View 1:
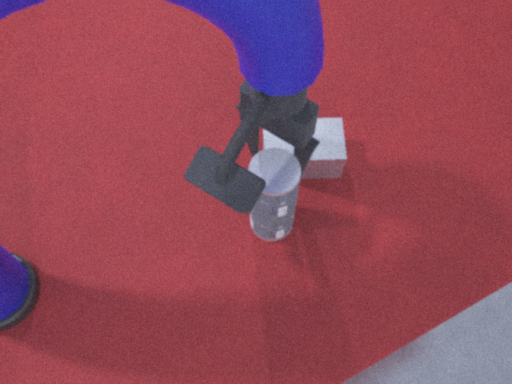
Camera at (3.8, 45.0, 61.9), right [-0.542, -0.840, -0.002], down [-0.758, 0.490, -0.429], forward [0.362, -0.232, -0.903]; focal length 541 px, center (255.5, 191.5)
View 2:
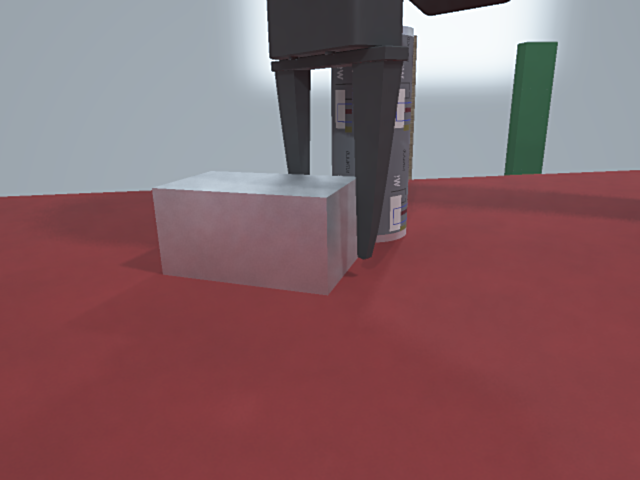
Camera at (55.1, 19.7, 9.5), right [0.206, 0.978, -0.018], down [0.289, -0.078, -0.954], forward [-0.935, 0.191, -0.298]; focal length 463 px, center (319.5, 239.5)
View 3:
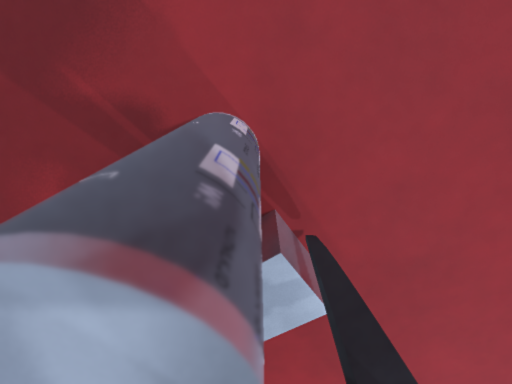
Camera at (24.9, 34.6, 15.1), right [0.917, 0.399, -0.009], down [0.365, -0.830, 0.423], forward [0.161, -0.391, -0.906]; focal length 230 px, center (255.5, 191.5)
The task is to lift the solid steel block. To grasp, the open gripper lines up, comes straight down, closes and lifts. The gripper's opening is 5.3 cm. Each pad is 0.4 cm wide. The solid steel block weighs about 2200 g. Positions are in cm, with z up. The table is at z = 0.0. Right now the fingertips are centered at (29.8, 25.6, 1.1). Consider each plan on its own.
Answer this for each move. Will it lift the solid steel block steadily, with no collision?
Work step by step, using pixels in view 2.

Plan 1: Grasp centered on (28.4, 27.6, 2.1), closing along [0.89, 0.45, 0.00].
Open fingertips: (329, 212) and (388, 229)
Their height above the table: 2.1 cm
Way in: the body of the gripper hits the can at (340, 27).
Answer: No.

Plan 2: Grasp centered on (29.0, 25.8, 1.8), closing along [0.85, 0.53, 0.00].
Open fingertips: (301, 221) and (364, 238)
Their height above the table: 1.8 cm
Way in: clear.
The fingers overlap it by 3.2 cm from their tips.
They meet a corner or a slope.
That's too steep for friction to hold.
Answer: No.
